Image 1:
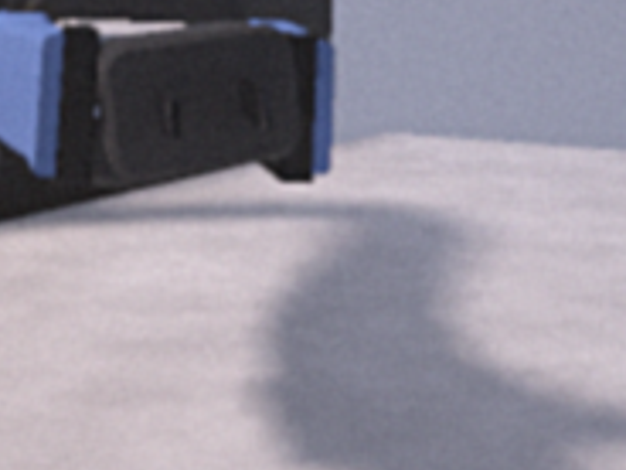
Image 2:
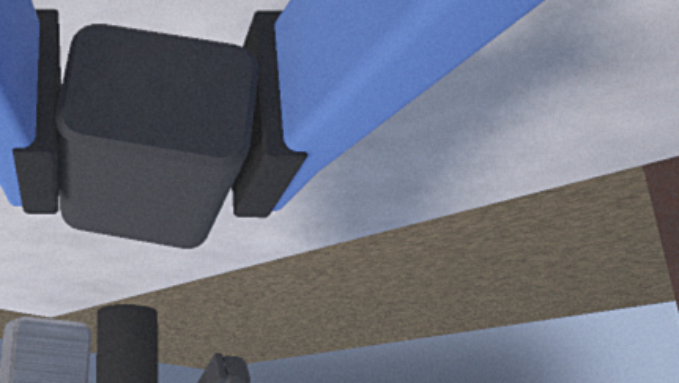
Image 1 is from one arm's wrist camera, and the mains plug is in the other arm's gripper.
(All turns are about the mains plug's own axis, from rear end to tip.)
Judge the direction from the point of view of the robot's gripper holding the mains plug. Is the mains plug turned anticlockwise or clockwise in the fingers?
clockwise
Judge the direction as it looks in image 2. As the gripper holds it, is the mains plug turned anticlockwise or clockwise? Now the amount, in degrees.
clockwise, 10°
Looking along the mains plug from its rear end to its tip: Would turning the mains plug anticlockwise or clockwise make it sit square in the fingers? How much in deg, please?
anticlockwise, 10°
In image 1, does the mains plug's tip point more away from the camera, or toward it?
toward
